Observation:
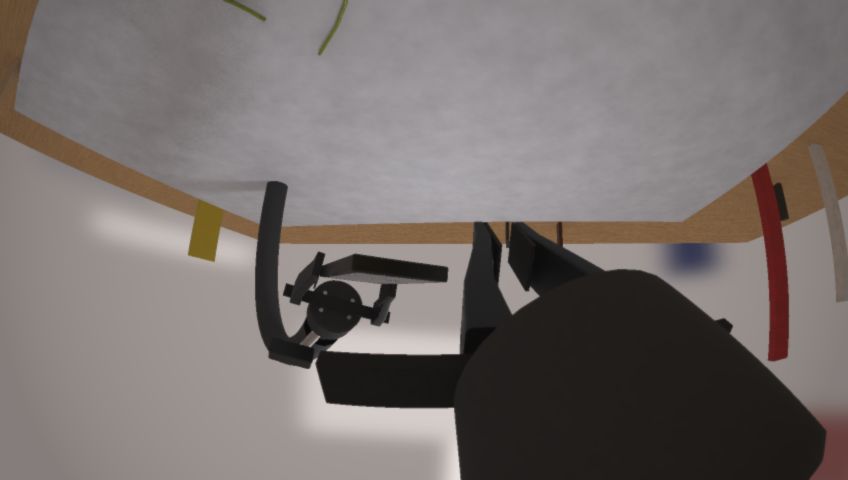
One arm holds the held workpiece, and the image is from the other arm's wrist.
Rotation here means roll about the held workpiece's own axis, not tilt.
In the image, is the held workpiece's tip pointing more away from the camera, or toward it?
toward
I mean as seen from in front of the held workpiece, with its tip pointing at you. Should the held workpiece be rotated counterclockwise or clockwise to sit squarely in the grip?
clockwise
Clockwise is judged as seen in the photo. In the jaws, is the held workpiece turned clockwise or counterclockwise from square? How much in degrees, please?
counterclockwise, 9 deg
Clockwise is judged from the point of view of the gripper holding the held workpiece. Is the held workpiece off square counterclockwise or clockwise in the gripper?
clockwise
